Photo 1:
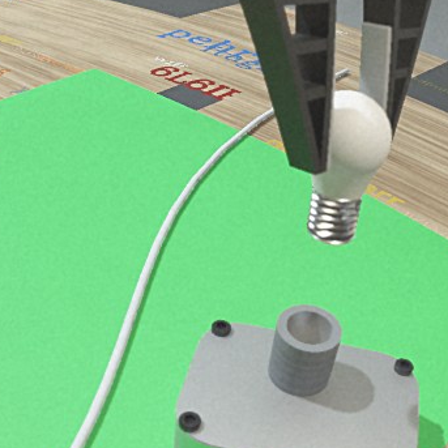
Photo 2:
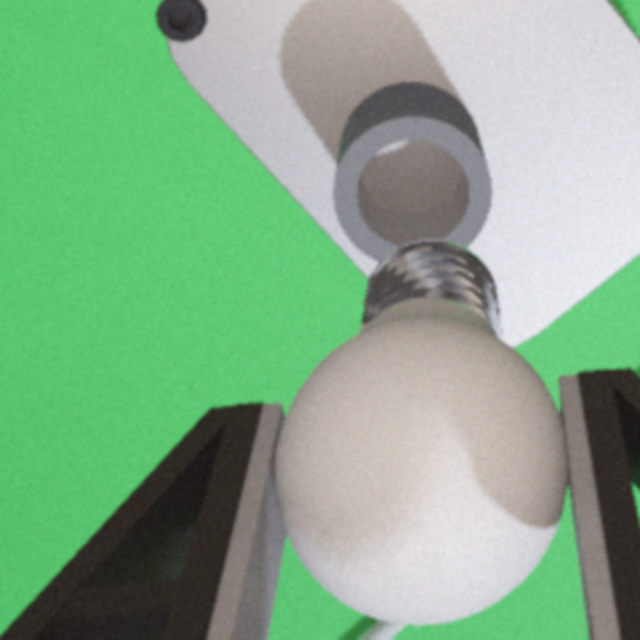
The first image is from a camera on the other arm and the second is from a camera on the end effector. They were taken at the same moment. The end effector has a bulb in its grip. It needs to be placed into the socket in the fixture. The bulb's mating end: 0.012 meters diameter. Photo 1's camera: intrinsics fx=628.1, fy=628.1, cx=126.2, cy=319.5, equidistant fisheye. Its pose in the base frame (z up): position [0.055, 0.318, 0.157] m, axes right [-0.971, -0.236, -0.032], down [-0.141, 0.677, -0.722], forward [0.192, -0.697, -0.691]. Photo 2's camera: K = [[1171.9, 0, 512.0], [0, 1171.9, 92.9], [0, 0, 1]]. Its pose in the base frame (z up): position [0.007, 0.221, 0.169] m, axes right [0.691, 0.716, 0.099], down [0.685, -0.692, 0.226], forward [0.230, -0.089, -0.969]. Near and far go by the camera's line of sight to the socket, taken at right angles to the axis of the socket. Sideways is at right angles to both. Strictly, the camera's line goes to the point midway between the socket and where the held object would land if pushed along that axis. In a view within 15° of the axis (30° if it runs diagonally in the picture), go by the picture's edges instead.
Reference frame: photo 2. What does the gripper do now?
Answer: Swing the bulb's back end 4° right and 4° towards the camera, pivoting on its leading end. Shift the bulb 1 mm left and 1 mm away from the camera. Then slide it straight in.
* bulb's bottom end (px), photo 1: (330, 233)
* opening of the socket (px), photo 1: (309, 327)
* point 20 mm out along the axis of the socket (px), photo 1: (322, 269)
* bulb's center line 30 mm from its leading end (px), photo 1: (350, 113)
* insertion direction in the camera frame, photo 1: [0.03, 0.72, 0.69]
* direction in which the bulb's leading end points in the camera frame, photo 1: [0.02, 0.78, 0.63]
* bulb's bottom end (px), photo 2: (432, 298)
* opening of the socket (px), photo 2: (413, 194)
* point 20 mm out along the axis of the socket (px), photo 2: (416, 257)
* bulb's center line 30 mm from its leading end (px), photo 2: (420, 514)
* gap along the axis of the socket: 32 mm
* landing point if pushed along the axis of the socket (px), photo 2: (423, 186)
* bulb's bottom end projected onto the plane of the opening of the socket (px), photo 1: (308, 330)
